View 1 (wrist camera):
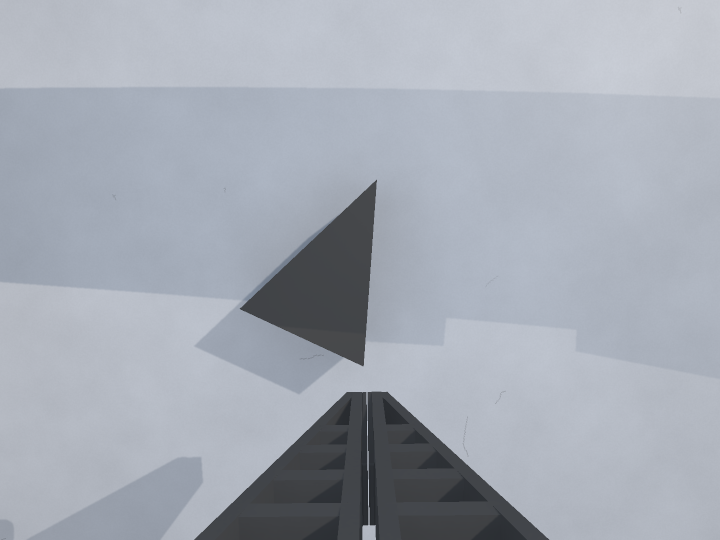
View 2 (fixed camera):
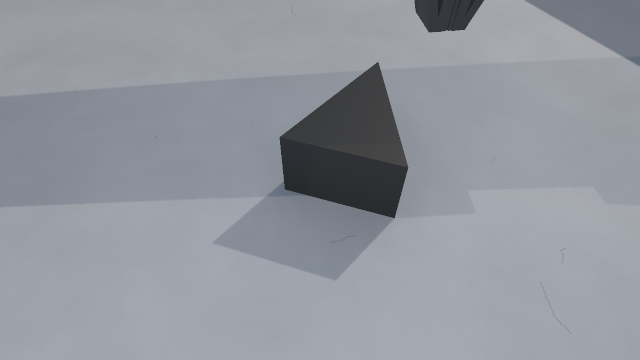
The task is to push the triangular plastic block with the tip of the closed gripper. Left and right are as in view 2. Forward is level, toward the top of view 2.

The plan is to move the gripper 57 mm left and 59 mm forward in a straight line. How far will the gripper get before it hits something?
All the way
